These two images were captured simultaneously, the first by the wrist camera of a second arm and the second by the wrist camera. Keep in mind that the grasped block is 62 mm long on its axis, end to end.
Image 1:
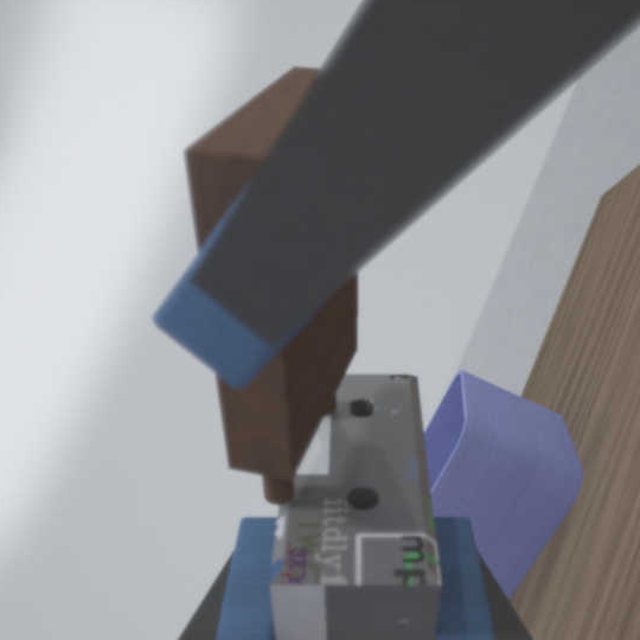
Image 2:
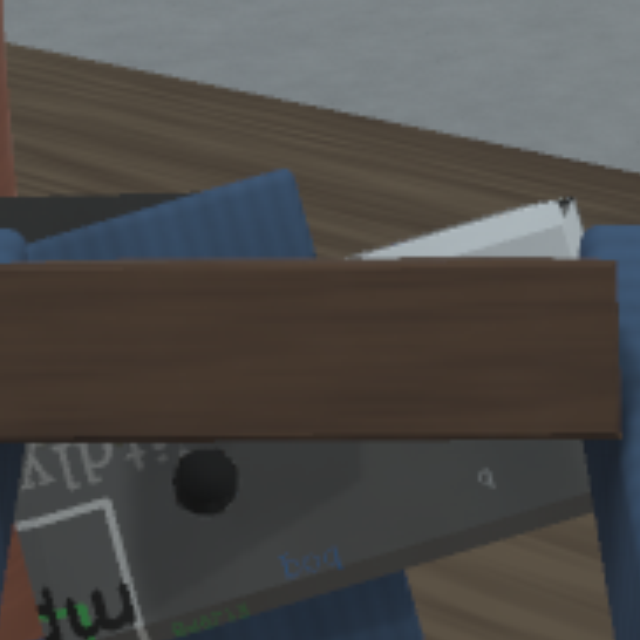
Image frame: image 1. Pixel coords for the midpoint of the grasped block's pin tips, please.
[302, 450]

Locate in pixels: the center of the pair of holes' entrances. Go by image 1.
[362, 449]

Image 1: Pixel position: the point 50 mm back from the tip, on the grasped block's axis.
[287, 188]

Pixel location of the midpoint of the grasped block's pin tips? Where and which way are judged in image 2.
[303, 318]

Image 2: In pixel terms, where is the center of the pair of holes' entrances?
[343, 441]

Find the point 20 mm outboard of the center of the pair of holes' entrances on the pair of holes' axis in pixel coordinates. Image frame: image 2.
[347, 463]

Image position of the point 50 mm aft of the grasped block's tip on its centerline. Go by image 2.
[304, 343]

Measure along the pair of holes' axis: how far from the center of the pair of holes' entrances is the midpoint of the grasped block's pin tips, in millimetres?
0.1 mm

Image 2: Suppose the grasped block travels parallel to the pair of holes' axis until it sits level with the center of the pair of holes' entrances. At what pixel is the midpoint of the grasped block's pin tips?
[303, 318]

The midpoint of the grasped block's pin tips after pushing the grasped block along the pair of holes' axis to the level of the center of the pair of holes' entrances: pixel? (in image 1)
[302, 450]

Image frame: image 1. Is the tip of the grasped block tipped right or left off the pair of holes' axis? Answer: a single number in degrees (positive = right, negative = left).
0.0

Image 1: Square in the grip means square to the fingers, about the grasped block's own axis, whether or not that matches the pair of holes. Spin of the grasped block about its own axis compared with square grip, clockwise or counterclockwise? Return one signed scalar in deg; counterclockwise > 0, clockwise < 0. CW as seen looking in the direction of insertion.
0.0

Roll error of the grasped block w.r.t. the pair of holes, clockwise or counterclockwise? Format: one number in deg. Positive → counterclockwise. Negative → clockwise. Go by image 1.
-15.7

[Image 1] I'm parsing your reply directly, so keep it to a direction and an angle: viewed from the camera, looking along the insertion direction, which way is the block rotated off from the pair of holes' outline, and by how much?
clockwise 15.7°

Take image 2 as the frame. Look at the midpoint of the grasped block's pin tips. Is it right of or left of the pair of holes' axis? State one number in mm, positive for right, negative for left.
-3.4
